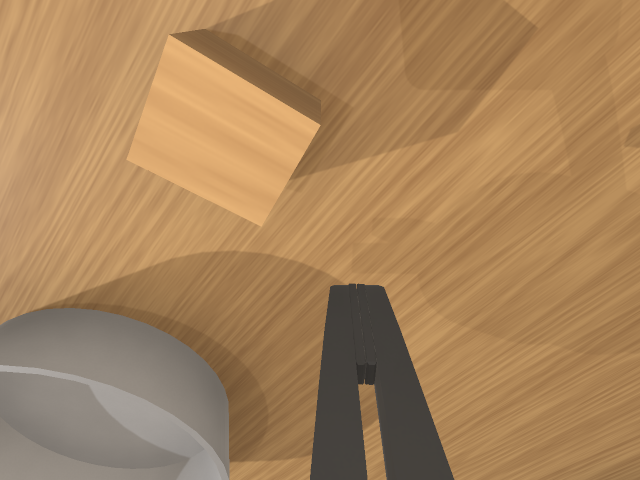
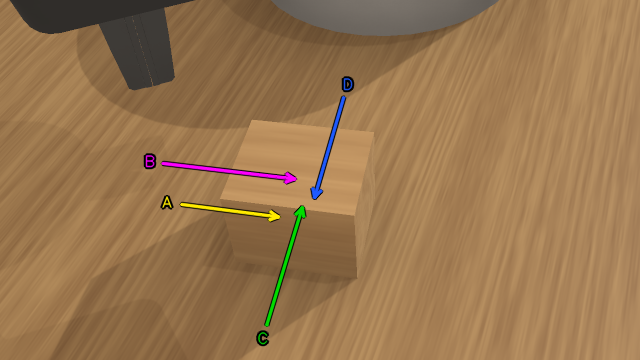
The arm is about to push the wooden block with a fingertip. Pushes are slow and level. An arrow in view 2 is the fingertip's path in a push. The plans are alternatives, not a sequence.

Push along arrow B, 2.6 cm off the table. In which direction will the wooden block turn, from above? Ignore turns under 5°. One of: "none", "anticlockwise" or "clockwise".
none

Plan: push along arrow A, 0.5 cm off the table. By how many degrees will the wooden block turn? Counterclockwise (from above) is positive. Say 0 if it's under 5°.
0
